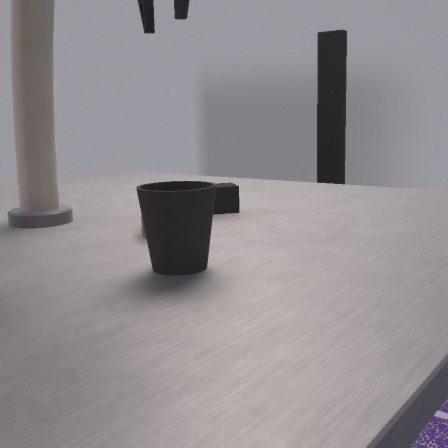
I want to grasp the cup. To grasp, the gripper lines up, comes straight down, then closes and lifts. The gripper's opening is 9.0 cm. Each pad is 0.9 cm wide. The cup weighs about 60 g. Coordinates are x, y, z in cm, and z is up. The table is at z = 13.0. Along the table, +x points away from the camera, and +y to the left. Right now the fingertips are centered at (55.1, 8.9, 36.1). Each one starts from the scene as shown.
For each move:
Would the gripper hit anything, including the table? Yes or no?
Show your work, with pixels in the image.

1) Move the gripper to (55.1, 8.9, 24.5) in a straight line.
Path of the gripper's tip: (163, 26) to (169, 152)
Height above the table: 23.1 cm to 11.5 cm
Nothing is in the way.
Answer: No

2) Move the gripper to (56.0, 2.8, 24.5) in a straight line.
Path of the gripper's tip: (163, 26) to (232, 149)
Height above the table: 23.1 cm to 11.5 cm
Nothing is in the way.
Answer: No
